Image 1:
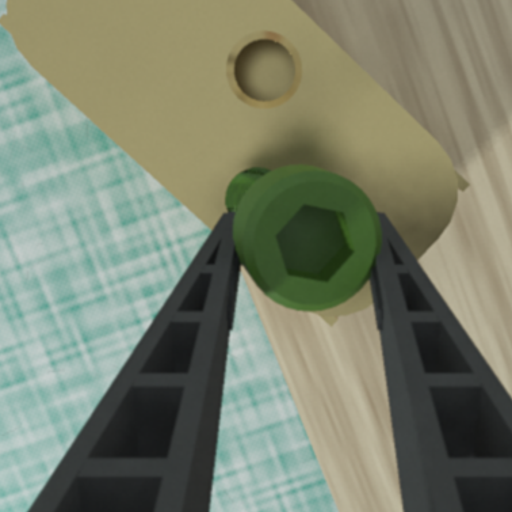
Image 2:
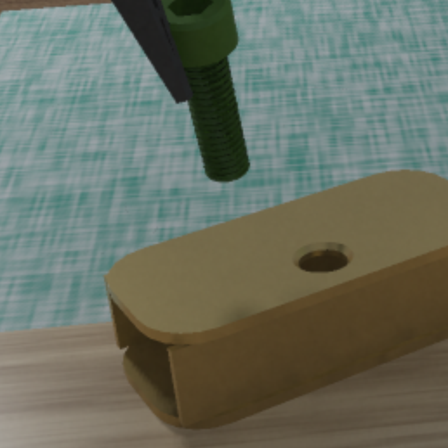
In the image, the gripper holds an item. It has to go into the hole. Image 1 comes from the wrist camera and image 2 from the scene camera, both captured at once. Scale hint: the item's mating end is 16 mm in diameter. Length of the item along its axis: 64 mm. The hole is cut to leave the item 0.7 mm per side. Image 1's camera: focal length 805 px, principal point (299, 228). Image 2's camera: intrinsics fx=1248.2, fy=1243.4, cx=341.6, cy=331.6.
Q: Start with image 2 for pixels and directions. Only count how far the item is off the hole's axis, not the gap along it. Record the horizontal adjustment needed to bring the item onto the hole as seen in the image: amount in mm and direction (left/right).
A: 29 mm right
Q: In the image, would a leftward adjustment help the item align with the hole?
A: No
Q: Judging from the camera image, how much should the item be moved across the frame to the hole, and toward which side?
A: 29 mm toward the right
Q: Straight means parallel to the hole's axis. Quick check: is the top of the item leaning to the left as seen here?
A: Yes.
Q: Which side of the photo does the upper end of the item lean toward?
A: The left.
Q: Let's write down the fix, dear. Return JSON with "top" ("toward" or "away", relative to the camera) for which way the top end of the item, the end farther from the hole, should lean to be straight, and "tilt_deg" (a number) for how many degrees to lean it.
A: {"top": "away", "tilt_deg": 12}
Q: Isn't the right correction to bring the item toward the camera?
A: Yes
